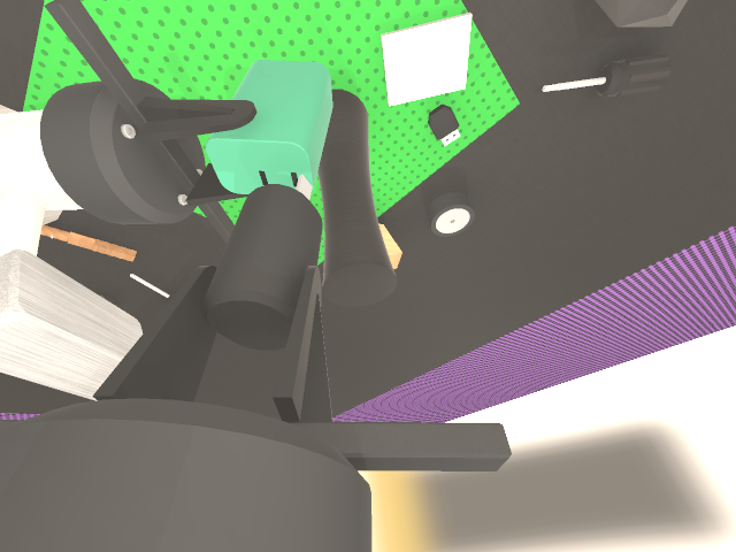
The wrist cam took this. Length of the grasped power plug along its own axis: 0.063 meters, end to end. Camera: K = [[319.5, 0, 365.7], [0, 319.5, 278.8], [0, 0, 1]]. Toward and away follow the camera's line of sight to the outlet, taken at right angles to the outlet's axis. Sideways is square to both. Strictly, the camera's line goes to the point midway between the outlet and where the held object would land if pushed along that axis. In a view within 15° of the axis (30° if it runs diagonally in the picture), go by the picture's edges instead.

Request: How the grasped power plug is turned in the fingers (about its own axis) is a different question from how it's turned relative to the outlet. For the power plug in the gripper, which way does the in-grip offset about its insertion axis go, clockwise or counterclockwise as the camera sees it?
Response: counterclockwise

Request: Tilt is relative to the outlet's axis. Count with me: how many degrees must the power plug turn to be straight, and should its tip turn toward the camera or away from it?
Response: 8 degrees, toward the camera.

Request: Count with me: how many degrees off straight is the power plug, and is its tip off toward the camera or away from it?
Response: 8 degrees, away from the camera.

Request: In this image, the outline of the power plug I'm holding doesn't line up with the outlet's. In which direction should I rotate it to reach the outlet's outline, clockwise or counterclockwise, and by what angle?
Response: Clockwise, 29°.

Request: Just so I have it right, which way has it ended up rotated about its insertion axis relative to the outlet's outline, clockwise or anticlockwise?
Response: Anticlockwise

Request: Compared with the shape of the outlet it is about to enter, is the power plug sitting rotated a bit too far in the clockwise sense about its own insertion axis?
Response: No

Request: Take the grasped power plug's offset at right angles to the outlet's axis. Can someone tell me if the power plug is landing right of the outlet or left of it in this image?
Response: It's landing right of it.

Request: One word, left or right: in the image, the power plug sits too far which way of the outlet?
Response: right

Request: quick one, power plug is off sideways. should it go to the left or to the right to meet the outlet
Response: to the left

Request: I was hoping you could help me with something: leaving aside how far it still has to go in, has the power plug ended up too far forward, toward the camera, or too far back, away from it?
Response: forward

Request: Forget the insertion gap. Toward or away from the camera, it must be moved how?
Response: Away from the camera

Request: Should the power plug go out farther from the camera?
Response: Yes
